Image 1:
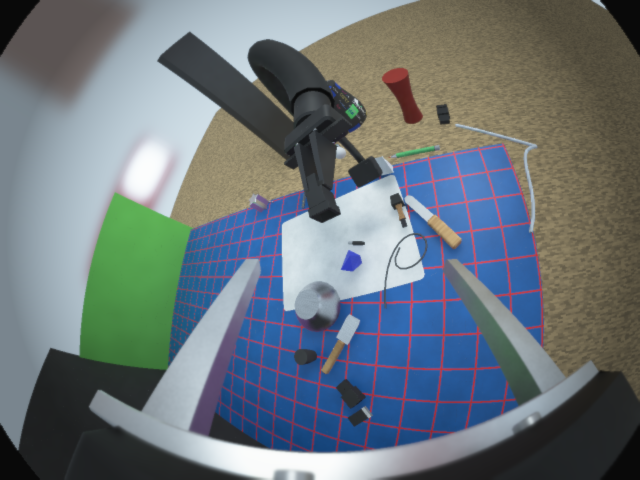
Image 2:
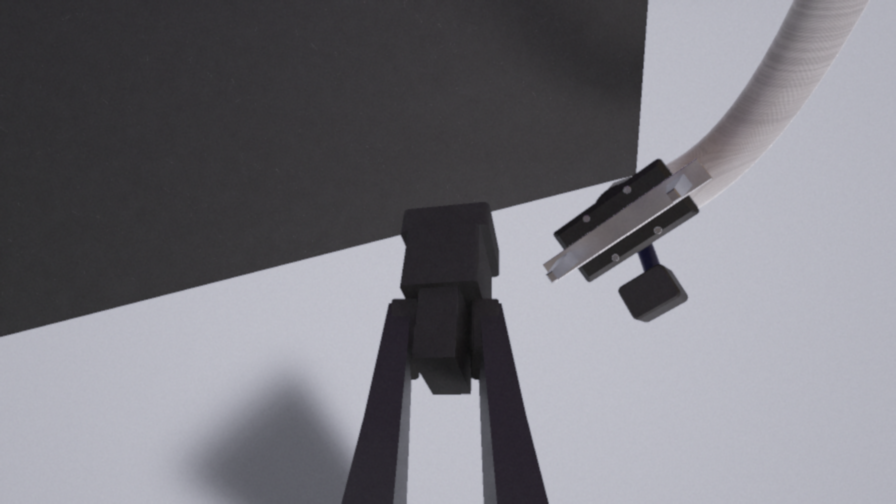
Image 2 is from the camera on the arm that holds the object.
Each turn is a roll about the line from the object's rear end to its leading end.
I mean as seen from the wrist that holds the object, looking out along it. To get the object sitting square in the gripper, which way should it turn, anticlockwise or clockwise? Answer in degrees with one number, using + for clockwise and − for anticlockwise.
+12.2
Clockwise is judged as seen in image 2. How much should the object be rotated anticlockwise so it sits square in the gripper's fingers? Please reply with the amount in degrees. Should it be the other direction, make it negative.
-12.2
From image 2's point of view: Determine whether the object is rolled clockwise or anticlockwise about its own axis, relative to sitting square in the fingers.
Anticlockwise
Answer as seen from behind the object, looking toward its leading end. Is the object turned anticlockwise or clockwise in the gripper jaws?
Anticlockwise
